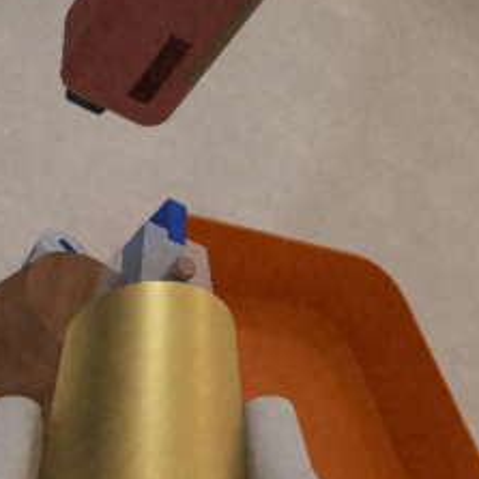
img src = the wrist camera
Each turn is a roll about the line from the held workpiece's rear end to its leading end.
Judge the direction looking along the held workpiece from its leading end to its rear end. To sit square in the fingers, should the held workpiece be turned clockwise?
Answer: Yes
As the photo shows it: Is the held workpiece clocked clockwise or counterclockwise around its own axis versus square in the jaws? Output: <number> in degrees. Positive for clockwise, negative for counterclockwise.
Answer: 32
